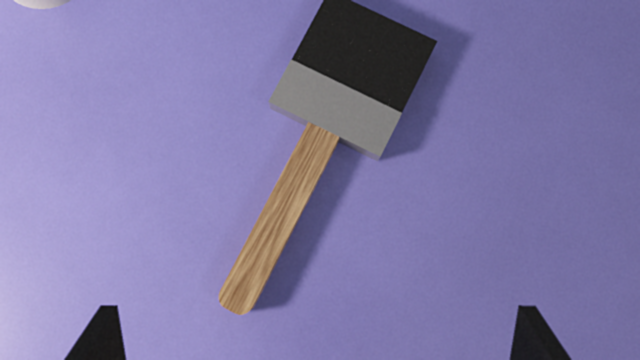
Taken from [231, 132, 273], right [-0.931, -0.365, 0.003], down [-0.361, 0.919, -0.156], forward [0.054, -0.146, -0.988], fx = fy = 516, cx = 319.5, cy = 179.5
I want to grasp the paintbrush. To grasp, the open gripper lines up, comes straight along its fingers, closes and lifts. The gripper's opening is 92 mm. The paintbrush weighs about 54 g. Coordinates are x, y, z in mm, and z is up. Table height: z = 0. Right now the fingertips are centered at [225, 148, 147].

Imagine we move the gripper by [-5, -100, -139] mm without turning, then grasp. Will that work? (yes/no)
no

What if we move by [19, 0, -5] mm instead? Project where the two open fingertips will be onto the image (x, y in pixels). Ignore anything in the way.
[62, 304] and [433, 304]

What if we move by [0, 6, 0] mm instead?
[113, 358] and [505, 358]
